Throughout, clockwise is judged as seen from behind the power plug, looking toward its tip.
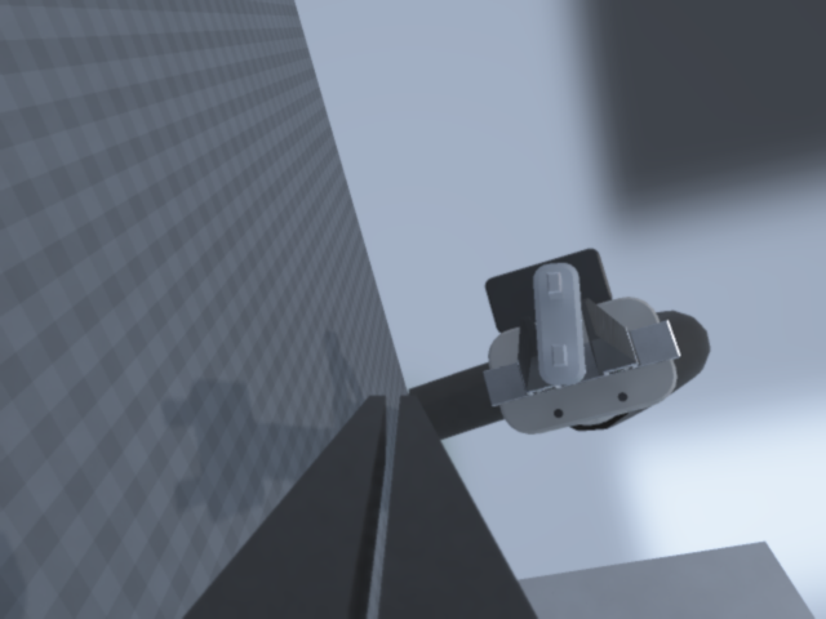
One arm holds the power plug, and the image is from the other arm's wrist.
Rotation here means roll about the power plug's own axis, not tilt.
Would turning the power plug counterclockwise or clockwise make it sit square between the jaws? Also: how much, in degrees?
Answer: Clockwise, 13 degrees
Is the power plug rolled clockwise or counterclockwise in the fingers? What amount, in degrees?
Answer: Counterclockwise, 13 degrees
